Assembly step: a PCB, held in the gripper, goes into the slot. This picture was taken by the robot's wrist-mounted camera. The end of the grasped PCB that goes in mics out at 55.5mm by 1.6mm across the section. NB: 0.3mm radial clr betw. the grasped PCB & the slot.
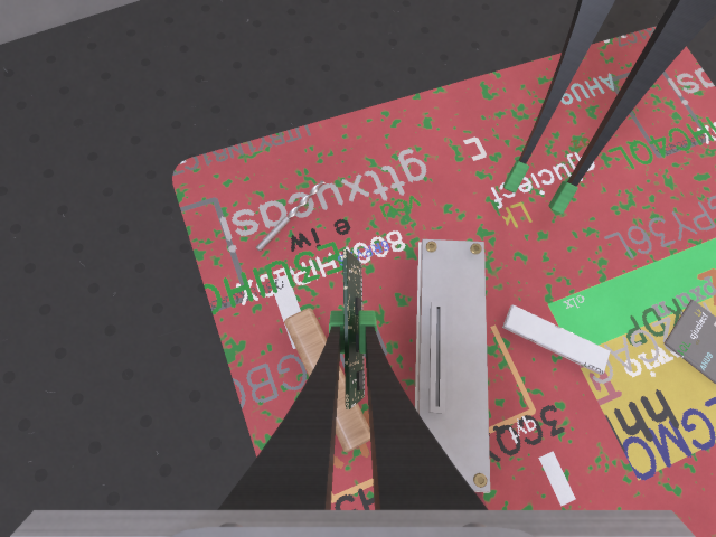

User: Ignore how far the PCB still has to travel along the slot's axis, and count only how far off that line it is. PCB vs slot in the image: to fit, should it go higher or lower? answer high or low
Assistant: low
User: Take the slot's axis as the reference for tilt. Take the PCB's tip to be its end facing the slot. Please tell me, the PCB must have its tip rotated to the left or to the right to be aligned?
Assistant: To the left.
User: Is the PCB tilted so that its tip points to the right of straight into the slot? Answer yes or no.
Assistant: yes
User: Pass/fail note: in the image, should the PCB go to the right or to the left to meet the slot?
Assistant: To the right
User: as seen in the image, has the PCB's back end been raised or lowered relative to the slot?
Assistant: it's been lowered.
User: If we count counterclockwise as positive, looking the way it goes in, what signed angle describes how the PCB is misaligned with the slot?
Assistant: 4°
